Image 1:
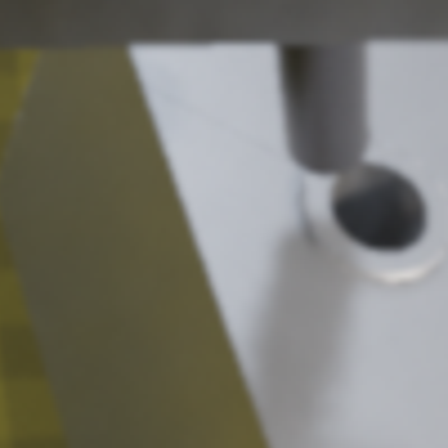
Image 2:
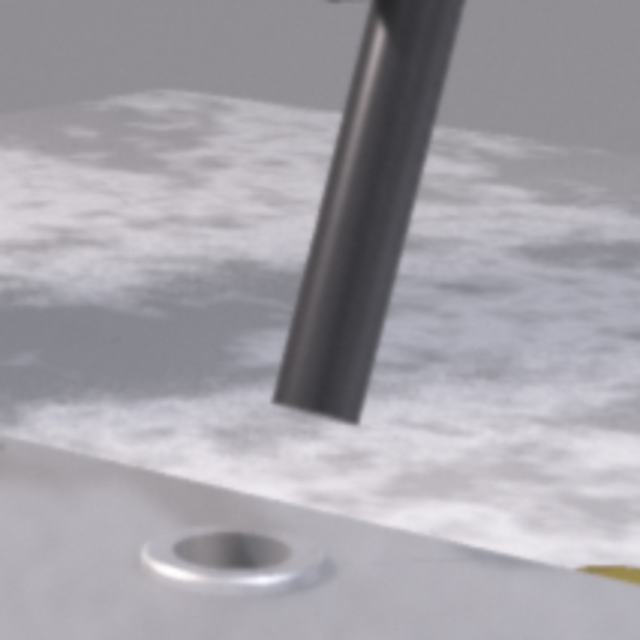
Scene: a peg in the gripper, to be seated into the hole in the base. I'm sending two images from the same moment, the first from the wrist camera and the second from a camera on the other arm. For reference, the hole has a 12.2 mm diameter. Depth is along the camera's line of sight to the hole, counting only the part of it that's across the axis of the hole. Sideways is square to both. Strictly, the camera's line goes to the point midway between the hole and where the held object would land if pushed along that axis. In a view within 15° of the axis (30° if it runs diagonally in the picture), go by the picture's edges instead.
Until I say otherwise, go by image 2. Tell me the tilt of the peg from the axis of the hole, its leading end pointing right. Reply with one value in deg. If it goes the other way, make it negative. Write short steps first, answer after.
Leading end at (314, 414)
30 mm back along its center line: (387, 126)
If it were straight, that would be at (324, 115)
The difference has a component of 65.4 px right
At about 10.11 px/mm, that's 65.4 / 10.11 = 6.5 mm
Its upper end leans asin(6.5 / 30) = 13° that way, so its leading end points left
=> -13
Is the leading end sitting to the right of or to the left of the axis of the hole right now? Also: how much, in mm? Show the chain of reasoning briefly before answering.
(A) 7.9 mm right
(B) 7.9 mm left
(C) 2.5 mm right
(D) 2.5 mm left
Leading end at (314, 414), hole at (232, 550)
Gap along the axis ≈ 12.7 mm
Pushed straight in, it lands at (311, 533)
Its miss has a component of 77.9 px right
Scale that way ≈ 9.8 px/mm
Offset = 77.9 / 9.8 = 7.9 mm
=> A
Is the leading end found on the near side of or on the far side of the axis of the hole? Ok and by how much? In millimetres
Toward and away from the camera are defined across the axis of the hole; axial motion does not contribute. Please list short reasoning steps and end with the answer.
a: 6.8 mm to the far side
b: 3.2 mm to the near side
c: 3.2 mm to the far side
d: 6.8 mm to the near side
Image 2: leading end at (314, 414), hole at (232, 550)
Image 1: leading end at (327, 137), hole at (378, 207)
Let g be the gap along the axis, d the offset away from image 2's camera, and s the offset to the right in image 2
s ≈ 7.9 mm
In image 2 it looks 14.1 mm out along the axis: 0.95 g + 0.31 d - 0.01 s = 14.1
In image 1 it looks 3.1 mm out along the axis: 0.61 g - 0.79 d + 0.09 s = 3.1
Solving: g = 12.7 mm, d = 6.8 mm
=> a
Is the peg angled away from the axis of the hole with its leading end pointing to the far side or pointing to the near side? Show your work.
If it were straight, the peg would be seen about 75° from end-on
It's seen about 92° from end-on
Its upper end leans 92 - 75 = 17° to the far side, so its leading end points to the near side
=> near side
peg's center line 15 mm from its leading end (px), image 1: (322, 66)
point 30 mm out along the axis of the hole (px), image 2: (238, 255)
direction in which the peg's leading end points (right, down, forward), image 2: [-0.25, 0.97, 0.07]
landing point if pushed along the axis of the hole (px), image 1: (291, 198)
